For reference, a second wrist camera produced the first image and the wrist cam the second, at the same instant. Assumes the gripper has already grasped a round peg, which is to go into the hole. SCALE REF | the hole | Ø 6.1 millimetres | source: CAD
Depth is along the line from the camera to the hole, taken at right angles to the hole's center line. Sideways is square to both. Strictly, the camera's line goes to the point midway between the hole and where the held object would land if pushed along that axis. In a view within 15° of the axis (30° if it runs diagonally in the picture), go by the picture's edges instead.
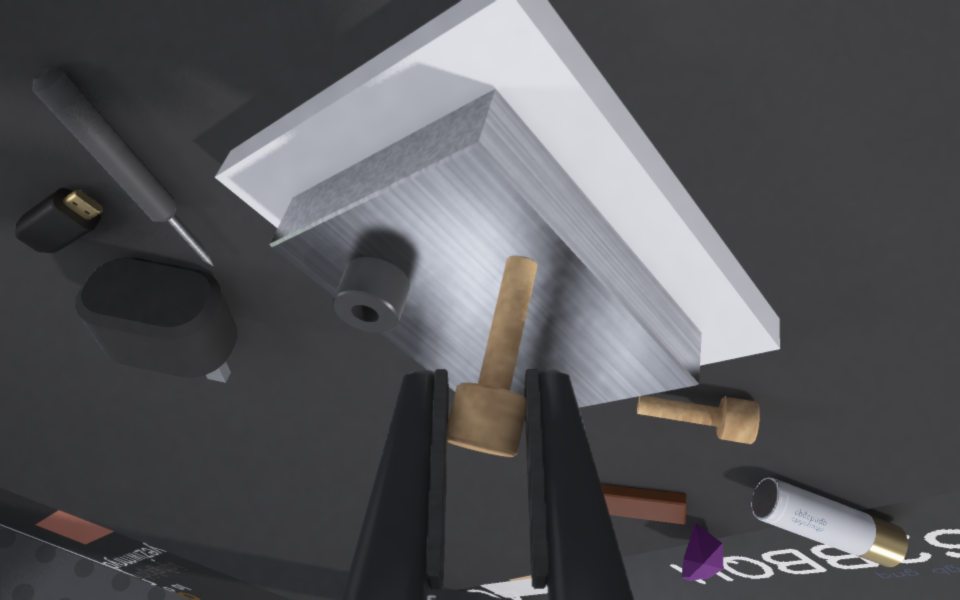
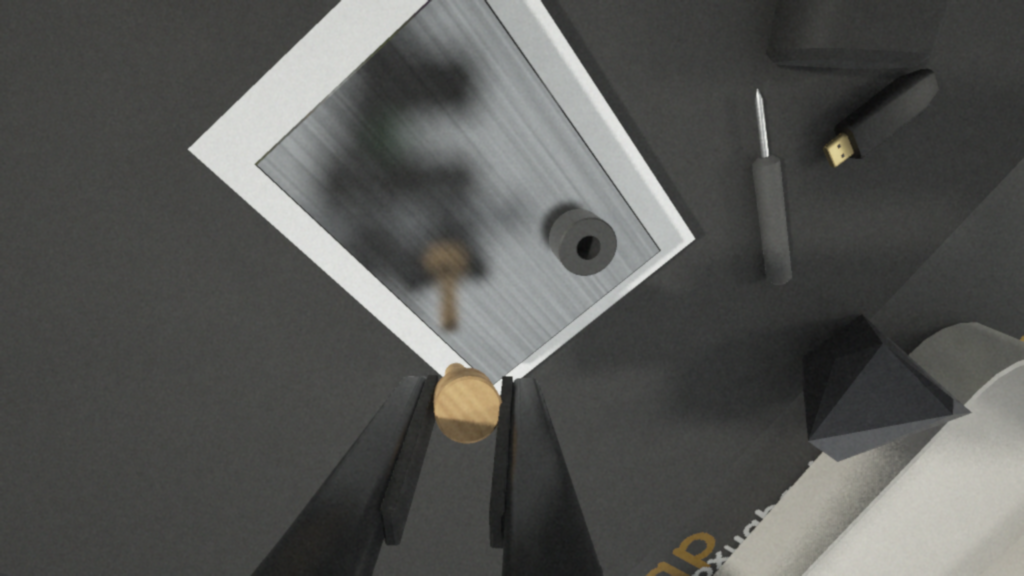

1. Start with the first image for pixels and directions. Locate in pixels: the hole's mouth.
(365, 313)
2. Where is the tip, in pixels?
(522, 261)
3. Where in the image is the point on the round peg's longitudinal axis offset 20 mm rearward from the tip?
(497, 372)
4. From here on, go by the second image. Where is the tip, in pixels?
(455, 373)
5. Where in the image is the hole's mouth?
(588, 247)
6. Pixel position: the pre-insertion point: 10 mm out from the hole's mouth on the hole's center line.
(603, 261)
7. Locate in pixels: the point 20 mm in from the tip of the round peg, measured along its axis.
(462, 393)
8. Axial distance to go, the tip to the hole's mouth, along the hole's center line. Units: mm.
3.0 mm
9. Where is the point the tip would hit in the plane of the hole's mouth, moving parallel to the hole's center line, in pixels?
(454, 367)
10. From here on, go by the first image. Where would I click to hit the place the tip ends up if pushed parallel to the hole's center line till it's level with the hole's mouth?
(525, 248)
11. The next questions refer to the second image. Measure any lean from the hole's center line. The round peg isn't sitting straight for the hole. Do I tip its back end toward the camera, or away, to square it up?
Away
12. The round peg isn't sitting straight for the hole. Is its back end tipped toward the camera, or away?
Toward
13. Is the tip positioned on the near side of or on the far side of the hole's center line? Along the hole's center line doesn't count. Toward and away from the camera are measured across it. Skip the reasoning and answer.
far side
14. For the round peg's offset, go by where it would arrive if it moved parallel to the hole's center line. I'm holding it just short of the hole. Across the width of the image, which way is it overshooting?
To the left.
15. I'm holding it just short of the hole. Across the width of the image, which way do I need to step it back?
To the right.
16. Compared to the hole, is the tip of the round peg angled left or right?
Left.
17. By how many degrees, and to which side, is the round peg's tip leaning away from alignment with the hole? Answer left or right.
9 degrees, left
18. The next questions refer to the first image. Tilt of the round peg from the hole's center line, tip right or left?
left
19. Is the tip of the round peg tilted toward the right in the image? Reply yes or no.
no
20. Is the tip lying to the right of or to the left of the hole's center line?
right
